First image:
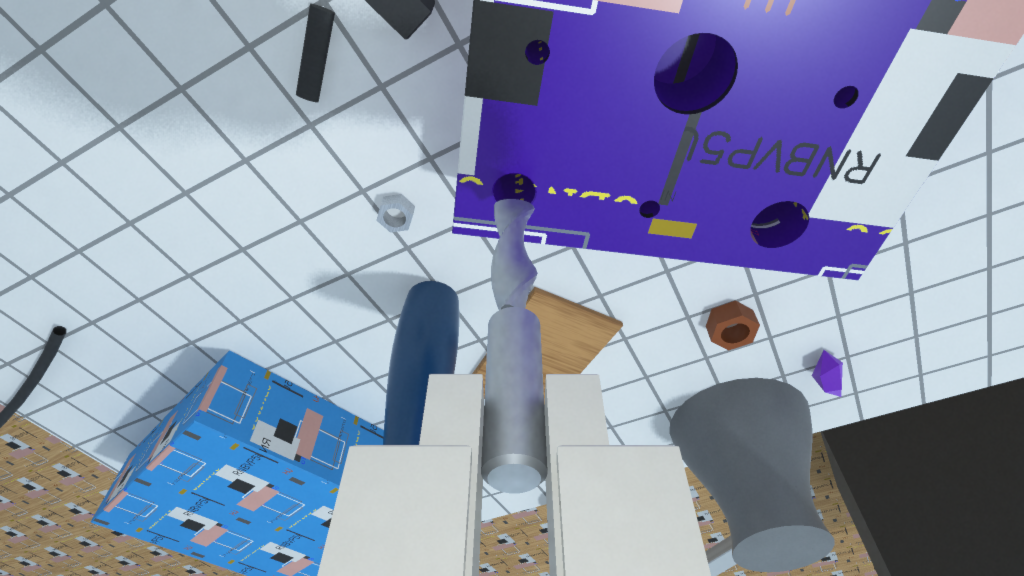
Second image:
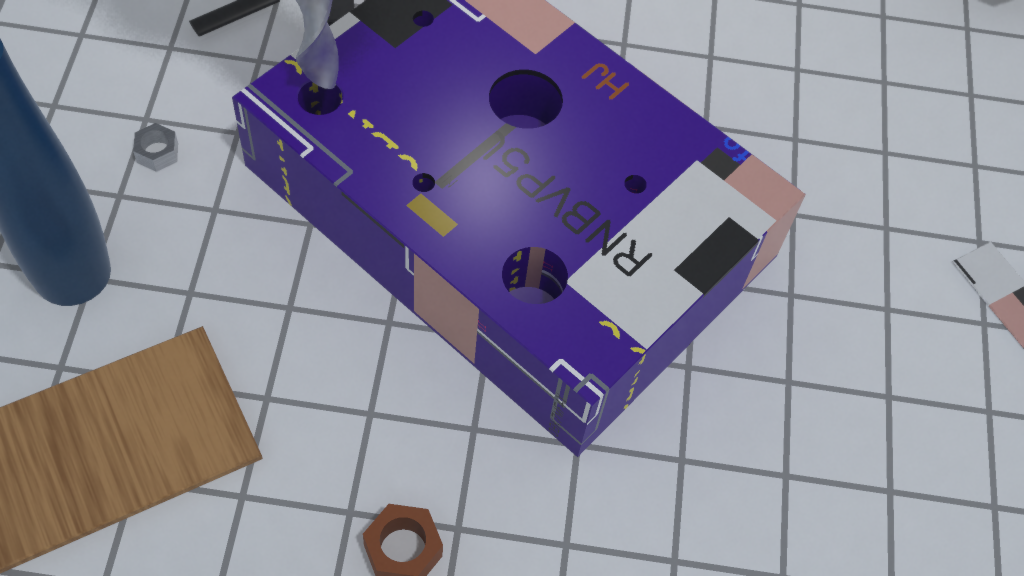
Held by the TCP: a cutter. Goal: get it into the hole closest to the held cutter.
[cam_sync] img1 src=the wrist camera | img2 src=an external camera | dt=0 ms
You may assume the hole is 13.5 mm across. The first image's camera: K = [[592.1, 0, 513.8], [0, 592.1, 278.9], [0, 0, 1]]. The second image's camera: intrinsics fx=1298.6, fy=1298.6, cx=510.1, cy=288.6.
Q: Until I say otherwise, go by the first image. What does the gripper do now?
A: It's lined up and straight, so push it straight in.
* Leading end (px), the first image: (514,206)
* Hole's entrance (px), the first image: (514,192)
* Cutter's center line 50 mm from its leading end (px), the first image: (514,319)
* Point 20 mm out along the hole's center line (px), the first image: (514,228)
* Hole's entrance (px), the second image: (319,96)
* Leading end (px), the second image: (318,76)
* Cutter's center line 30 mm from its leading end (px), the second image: (312,7)
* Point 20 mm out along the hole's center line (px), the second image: (315,53)
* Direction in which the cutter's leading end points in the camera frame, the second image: [-0.07, 0.50, 0.87]
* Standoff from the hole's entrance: 8.9 mm
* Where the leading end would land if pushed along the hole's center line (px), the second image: (320,95)
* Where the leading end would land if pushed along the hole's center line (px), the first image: (514,191)
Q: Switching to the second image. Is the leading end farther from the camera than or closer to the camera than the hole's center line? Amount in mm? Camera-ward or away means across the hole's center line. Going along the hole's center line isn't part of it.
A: Farther, 0.3 mm
